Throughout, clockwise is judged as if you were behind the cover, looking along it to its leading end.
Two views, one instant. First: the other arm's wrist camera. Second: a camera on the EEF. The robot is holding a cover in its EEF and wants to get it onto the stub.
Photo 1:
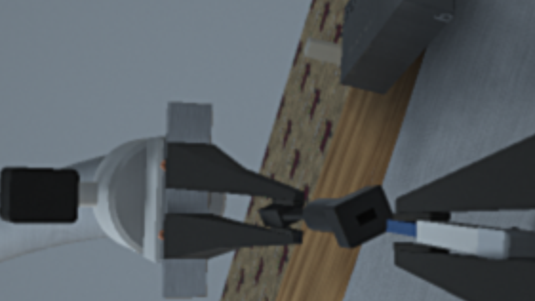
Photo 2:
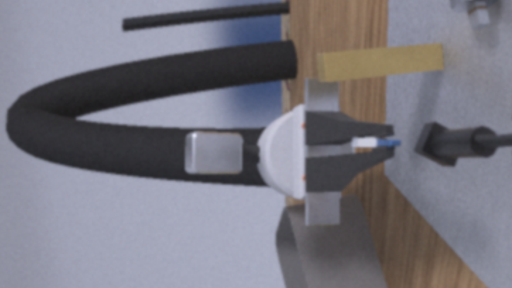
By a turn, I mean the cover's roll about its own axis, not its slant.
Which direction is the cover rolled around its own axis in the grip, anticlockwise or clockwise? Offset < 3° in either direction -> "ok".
clockwise
